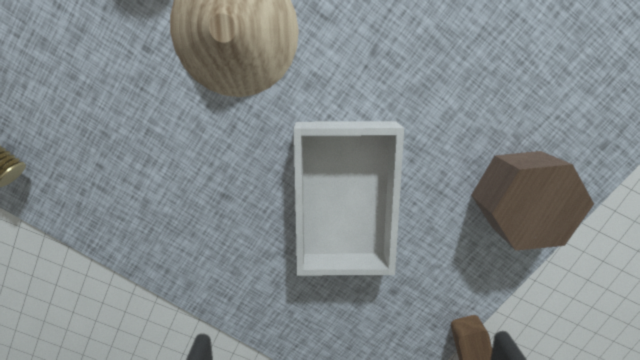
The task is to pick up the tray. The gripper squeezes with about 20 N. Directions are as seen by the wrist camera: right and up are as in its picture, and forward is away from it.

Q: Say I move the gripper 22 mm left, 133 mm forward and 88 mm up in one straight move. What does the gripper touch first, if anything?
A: The tray

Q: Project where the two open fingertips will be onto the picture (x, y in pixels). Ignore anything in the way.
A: (234, 124) and (366, 123)

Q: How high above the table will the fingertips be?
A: -9 mm

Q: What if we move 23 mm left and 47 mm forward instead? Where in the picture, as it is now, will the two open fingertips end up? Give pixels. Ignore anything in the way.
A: (189, 302) and (390, 300)

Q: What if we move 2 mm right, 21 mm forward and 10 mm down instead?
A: (235, 351) and (471, 349)
